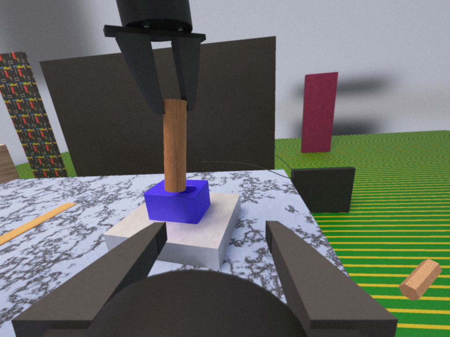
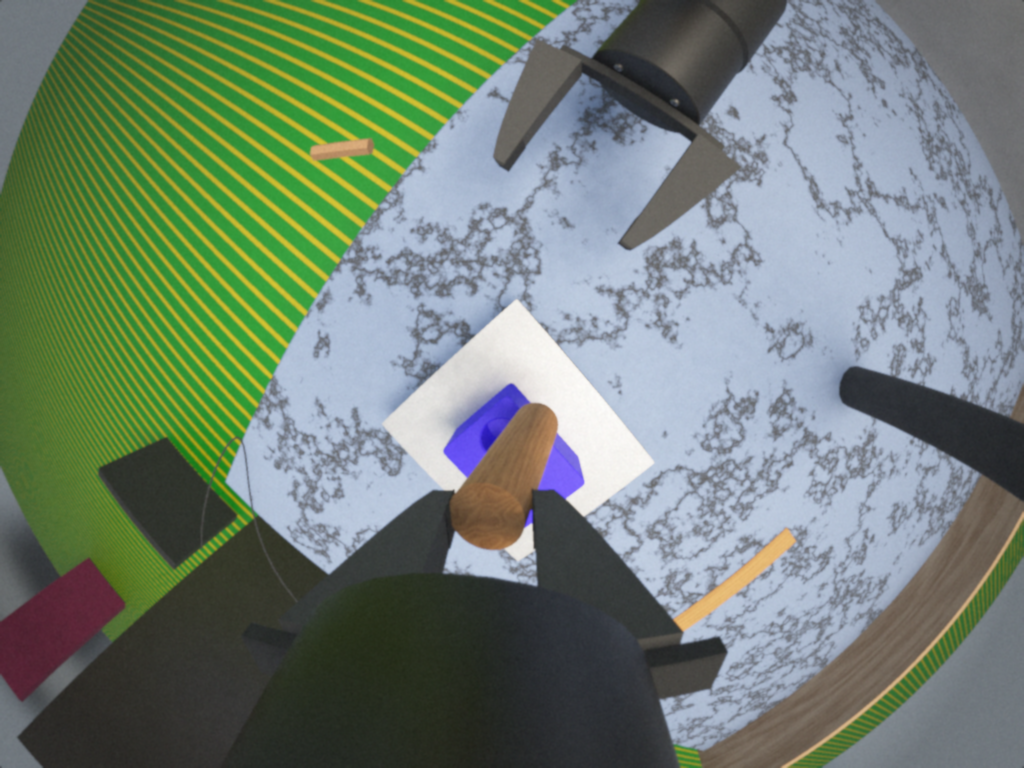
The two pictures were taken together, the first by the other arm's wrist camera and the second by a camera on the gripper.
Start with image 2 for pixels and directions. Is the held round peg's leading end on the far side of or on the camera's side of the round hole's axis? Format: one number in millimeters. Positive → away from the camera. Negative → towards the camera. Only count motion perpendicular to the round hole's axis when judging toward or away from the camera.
-17.0
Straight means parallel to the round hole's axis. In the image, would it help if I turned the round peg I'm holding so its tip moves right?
No
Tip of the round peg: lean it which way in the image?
Left
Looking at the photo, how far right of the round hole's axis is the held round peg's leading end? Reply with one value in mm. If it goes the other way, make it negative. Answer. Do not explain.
18.8
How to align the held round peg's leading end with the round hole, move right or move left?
left
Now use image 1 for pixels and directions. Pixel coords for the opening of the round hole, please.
(187, 189)
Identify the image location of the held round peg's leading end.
(175, 188)
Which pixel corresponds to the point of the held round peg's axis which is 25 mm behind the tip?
(175, 169)
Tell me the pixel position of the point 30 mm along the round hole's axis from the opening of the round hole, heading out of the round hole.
(184, 169)
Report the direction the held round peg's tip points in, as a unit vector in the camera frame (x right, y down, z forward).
[-0.05, 0.97, 0.24]
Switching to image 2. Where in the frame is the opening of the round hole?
(502, 439)
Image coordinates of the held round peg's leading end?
(536, 424)
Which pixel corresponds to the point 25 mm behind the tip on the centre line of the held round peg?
(528, 438)
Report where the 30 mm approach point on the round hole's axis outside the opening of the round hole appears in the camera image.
(497, 458)
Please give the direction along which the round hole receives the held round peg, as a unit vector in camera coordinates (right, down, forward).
[0.06, -0.20, 0.98]
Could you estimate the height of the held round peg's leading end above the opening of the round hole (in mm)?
12.0
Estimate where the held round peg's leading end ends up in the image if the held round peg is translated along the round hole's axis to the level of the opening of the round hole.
(536, 418)
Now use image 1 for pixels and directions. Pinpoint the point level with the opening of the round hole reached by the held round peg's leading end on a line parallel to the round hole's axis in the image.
(176, 197)
